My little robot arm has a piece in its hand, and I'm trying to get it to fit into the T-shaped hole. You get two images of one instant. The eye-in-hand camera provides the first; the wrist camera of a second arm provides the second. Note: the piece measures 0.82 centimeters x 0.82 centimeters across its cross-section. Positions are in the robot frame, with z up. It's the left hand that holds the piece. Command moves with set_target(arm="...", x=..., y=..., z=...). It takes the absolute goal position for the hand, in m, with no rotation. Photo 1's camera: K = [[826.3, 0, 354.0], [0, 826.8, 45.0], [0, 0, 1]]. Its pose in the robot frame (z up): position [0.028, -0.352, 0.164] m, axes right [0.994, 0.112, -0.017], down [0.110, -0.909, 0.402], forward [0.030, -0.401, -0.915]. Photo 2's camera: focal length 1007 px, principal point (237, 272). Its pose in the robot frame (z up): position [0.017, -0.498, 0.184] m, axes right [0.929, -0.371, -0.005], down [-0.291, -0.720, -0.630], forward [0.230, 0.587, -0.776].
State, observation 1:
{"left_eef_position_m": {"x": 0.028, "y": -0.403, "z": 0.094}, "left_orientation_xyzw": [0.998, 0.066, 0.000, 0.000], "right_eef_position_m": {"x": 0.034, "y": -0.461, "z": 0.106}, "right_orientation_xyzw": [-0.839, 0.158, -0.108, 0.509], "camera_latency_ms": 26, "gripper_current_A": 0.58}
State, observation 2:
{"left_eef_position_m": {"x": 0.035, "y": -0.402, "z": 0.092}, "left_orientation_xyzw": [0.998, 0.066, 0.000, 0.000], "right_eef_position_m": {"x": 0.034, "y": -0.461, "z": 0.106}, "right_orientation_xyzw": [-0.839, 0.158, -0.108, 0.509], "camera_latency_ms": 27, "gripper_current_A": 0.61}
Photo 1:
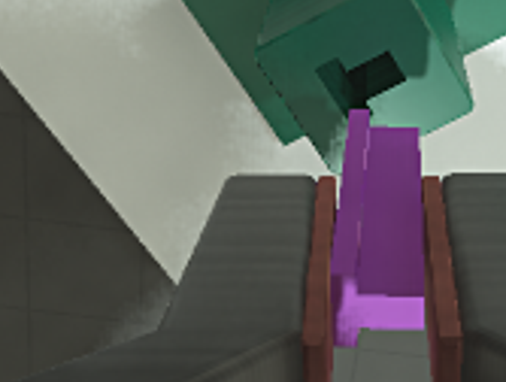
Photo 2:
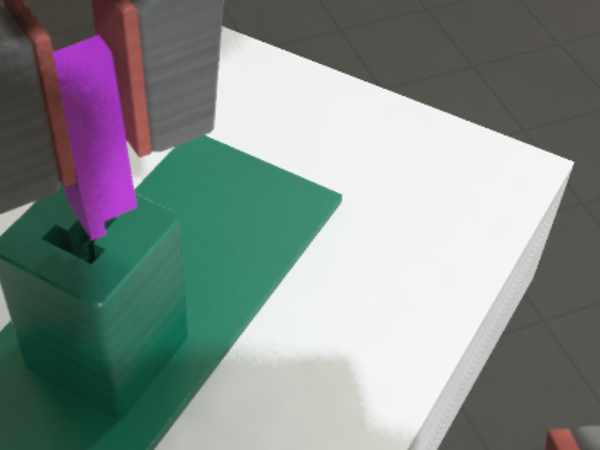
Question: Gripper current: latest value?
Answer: 0.61 A
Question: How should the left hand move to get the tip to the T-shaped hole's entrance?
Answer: set_target(arm="left", x=0.032, y=-0.398, z=0.085)
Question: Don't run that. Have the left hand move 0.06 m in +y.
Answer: set_target(arm="left", x=0.035, y=-0.342, z=0.092)
